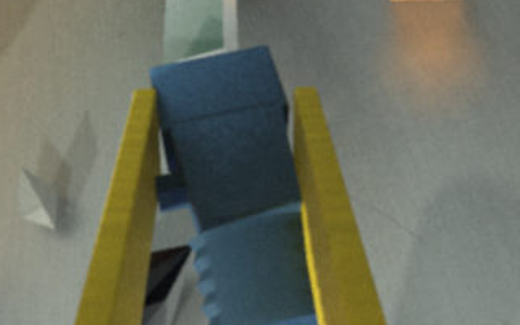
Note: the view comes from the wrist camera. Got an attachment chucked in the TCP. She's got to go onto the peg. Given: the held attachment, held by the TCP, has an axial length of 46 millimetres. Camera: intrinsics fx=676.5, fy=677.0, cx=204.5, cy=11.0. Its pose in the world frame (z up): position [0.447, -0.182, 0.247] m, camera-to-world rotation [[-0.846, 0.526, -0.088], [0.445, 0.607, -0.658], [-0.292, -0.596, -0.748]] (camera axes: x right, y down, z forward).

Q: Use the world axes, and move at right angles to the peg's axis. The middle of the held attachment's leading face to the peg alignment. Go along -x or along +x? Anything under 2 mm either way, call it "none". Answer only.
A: +x

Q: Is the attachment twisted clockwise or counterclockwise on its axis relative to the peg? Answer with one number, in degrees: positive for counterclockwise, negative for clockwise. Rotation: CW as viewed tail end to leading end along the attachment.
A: -26.6

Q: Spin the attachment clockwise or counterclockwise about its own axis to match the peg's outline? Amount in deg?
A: counterclockwise, 26.6°

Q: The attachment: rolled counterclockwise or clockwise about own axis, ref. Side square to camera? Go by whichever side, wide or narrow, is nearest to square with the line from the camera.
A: clockwise

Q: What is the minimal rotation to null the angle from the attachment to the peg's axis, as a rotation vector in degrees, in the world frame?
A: [-3, 1, -13]

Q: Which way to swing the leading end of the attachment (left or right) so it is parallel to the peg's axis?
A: right

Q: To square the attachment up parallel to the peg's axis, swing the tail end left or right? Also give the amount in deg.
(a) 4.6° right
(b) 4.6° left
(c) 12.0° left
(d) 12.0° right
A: c

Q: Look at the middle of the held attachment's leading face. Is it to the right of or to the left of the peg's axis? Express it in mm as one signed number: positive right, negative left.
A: +1.9

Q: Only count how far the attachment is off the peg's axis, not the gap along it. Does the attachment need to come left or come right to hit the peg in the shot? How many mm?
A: Left, 1.9 mm

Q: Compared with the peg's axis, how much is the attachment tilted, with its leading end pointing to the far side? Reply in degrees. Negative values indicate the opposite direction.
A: +6.7

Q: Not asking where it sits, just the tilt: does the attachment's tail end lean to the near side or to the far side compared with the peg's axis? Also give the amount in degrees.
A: near side, 6.7°

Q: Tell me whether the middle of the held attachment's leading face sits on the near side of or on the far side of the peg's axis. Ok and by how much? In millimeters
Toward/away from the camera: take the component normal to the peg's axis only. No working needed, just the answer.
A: near side, 4.1 mm

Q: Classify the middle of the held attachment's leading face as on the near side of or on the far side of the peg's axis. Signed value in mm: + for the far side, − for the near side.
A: -4.1

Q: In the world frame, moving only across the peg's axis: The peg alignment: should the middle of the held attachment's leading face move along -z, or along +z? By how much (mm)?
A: -z, 3.3 mm

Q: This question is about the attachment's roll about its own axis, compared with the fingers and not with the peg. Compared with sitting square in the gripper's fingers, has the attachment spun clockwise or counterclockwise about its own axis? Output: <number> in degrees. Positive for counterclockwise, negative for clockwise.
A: +0.7

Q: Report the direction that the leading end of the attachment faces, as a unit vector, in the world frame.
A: [-0.26, -0.97, 0.00]

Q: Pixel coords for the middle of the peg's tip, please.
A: (200, 64)

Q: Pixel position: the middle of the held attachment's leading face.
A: (210, 79)

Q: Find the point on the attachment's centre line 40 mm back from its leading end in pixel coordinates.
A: (267, 287)

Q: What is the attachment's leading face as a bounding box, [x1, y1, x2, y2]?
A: [148, 43, 268, 112]

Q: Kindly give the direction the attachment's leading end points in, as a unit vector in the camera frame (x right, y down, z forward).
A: [-0.21, -0.73, 0.65]

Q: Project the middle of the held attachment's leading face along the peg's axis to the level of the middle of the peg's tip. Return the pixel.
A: (210, 53)
